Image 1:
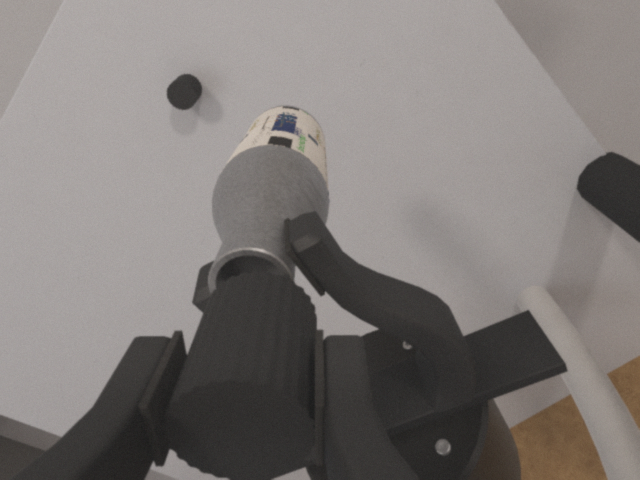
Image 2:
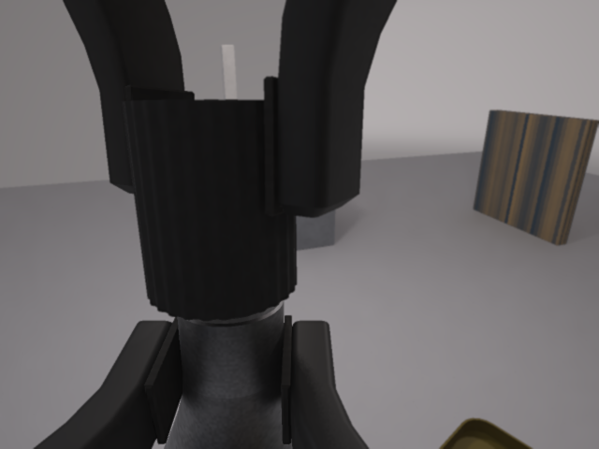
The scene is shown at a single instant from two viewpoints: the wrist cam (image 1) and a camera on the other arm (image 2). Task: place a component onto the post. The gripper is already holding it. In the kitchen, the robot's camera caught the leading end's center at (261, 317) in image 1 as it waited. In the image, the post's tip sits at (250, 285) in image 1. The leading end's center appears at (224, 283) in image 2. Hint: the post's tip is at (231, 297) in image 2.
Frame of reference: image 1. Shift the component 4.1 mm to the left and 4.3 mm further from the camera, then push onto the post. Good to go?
Not yet. That move goes the wrong way. Move the component 4.1 mm to the left and 4.3 mm nearer to the camera. Then slide it straight on.
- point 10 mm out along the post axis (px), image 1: (244, 311)
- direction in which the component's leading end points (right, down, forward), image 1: [-0.01, -0.48, 0.88]
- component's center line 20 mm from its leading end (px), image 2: (217, 172)
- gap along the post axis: 5.7 mm
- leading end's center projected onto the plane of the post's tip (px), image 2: (226, 312)
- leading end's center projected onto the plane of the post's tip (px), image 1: (264, 303)

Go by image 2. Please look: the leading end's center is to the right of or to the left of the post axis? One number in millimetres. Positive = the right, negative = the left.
-1.1
